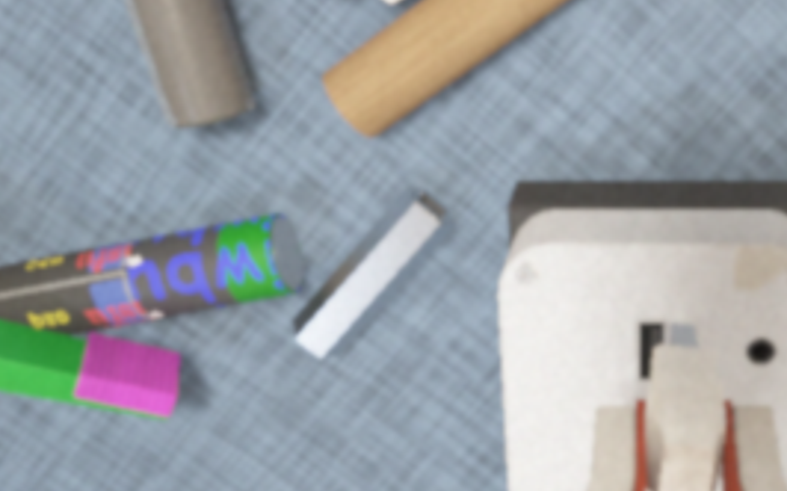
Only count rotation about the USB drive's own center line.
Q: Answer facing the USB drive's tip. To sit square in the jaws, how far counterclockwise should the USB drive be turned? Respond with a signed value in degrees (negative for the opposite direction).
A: -5.8
